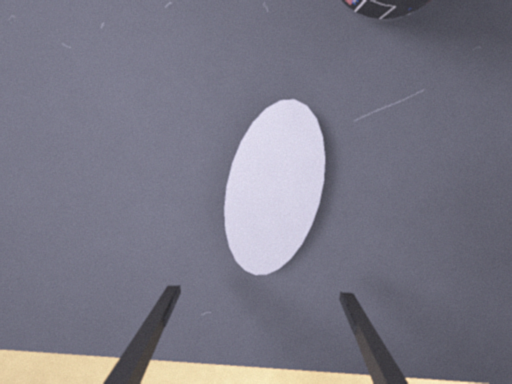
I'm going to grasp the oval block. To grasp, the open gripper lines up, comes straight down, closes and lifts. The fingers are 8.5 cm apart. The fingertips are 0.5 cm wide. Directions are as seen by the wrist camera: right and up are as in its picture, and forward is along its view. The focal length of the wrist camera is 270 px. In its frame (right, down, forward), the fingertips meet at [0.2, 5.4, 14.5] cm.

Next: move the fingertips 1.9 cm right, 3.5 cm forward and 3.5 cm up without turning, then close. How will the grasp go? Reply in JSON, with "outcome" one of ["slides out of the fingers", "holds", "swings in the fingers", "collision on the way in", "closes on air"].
{"outcome": "holds"}
